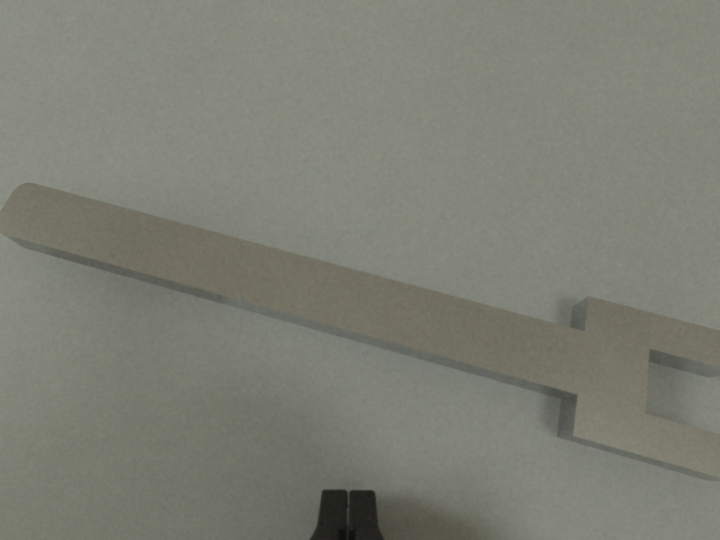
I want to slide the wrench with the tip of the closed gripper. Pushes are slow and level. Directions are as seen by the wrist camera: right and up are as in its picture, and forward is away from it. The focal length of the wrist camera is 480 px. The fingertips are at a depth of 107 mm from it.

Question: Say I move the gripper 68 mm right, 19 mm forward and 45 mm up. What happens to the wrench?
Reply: It slides, and turns counterclockwise by about 15° (seen from above).

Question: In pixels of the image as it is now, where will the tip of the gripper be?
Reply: [609, 306]

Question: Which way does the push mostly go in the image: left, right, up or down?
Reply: right

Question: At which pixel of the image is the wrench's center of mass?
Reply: [380, 312]

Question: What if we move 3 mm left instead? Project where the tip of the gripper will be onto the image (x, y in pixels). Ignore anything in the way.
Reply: [333, 516]

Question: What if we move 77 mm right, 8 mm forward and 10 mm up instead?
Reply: [668, 455]

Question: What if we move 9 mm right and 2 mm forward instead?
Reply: [388, 510]
